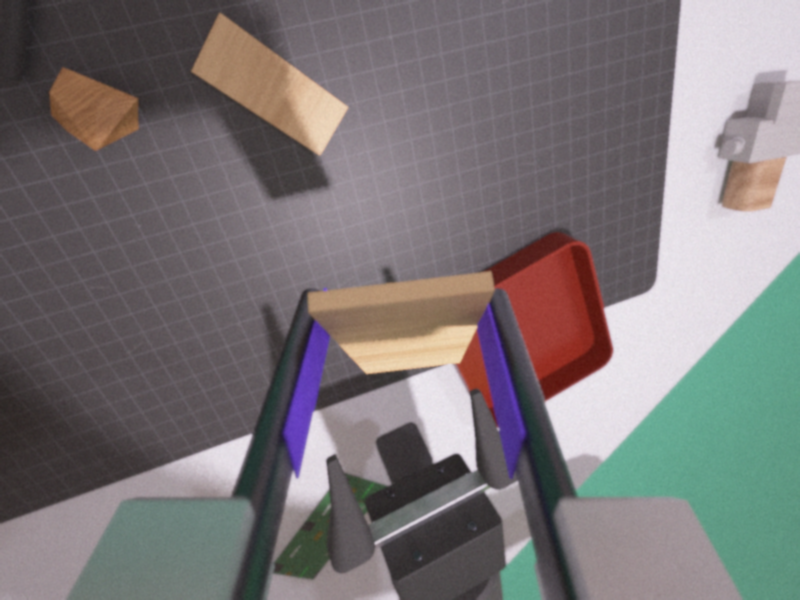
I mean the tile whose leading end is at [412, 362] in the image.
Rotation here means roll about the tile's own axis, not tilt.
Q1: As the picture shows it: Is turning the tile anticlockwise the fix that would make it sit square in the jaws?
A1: no
